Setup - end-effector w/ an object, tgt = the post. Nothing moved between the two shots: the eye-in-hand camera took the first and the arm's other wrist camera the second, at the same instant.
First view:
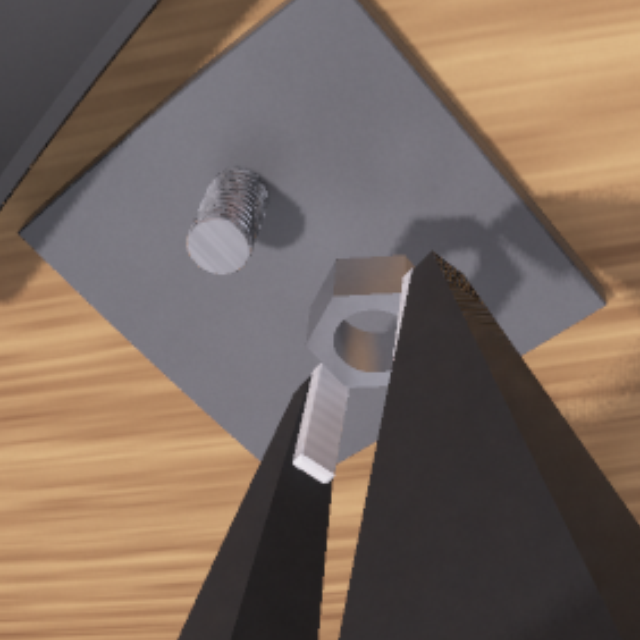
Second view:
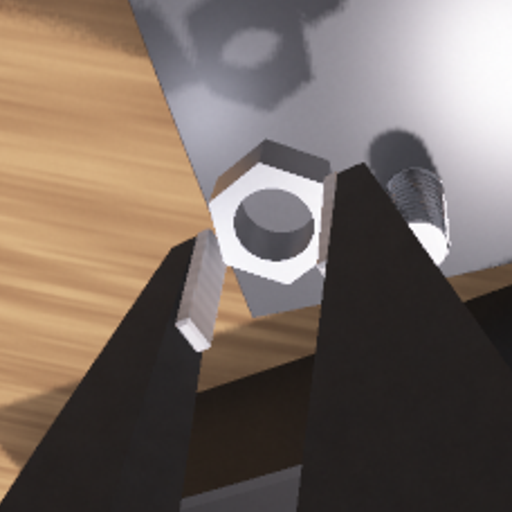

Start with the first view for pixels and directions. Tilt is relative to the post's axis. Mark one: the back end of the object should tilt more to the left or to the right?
left

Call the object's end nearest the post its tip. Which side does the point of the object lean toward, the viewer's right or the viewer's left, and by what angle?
The viewer's left, 3.8°

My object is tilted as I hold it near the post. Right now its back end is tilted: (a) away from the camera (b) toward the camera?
a

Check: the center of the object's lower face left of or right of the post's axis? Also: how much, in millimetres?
Right, 23.7 mm

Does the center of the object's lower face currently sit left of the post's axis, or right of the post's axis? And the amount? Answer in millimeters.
Right, 23.7 mm
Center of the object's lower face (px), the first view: x=376, y=302
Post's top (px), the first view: x=218, y=247
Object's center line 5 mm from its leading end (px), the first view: x=375, y=325
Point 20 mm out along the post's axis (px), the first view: x=187, y=326
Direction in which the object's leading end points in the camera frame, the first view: [-0.05, -0.60, 0.80]
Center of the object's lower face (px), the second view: x=279, y=198
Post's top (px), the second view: x=417, y=247
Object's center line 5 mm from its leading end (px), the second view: x=276, y=213
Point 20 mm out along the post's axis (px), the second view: x=421, y=328
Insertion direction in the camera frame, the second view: [0.00, -0.48, 0.88]
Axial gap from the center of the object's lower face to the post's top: 7.2 mm
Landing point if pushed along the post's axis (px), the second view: x=284, y=172
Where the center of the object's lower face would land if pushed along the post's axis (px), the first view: x=379, y=275
